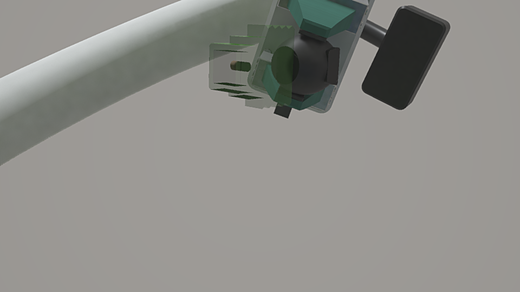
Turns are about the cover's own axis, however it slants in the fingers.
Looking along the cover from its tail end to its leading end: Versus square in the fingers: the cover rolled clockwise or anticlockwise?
clockwise

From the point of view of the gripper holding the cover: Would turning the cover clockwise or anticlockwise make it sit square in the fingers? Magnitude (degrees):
anticlockwise, 21°

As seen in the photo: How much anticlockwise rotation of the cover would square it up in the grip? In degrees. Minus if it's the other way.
-21
